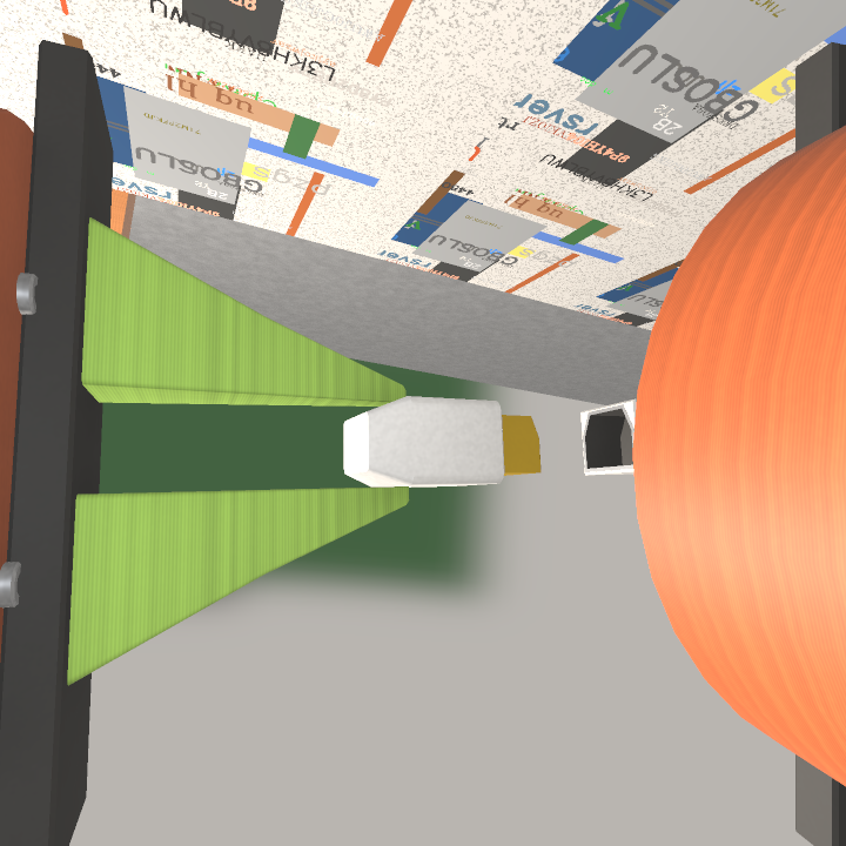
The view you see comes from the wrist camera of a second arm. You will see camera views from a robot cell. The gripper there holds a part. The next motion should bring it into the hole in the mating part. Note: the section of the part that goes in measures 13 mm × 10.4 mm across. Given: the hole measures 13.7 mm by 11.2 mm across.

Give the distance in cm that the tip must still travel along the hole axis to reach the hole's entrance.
2.05 cm

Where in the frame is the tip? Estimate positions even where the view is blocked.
[519, 446]

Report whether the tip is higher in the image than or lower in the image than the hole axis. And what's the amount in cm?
0.16 cm lower

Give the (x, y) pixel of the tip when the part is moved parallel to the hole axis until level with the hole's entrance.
[605, 447]

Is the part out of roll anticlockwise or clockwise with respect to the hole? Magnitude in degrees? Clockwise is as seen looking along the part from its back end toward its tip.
0°

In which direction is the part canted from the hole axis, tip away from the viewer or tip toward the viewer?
Away

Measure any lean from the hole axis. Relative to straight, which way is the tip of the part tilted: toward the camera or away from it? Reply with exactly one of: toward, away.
away

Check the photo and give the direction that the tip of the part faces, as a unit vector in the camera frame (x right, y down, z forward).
[0.90, 0.03, 0.43]

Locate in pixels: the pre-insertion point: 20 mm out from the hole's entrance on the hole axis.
[522, 438]
